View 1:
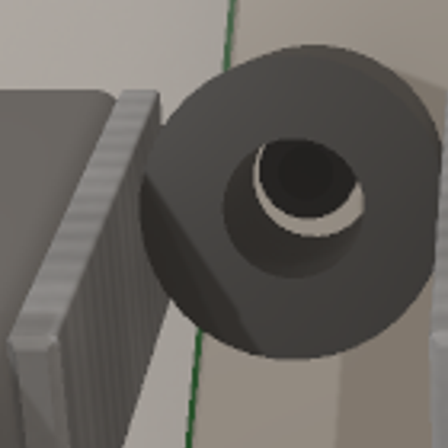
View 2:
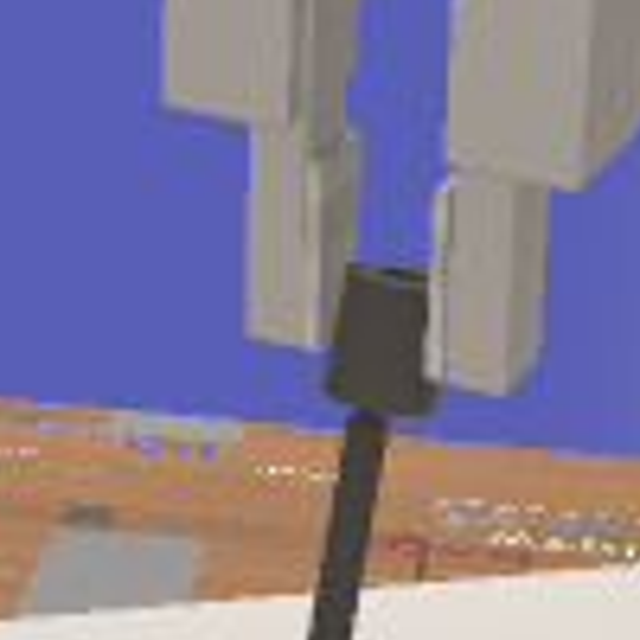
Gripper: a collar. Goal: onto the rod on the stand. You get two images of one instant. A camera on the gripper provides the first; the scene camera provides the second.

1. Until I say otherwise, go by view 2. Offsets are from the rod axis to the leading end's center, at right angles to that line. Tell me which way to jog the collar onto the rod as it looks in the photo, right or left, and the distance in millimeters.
Left, 1 millimeter
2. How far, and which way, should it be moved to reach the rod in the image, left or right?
1 mm left
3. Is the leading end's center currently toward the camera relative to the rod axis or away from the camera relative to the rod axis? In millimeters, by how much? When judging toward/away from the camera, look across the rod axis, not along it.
0 mm
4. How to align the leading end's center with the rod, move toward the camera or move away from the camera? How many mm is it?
0 mm
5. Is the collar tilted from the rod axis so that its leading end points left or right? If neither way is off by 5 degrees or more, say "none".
none
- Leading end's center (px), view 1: (314, 176)
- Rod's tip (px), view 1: (305, 172)
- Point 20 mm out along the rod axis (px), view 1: (270, 213)
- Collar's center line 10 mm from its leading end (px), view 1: (304, 191)
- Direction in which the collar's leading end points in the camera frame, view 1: [-0.04, -0.06, 1.00]
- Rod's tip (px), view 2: (369, 412)
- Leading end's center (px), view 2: (376, 400)
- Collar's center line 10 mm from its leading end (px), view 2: (390, 335)
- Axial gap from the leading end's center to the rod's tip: 2 mm
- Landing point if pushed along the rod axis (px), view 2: (374, 413)
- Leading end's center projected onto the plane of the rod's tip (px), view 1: (317, 172)
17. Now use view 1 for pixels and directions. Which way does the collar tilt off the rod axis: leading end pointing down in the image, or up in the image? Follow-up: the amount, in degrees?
1.3 degrees down
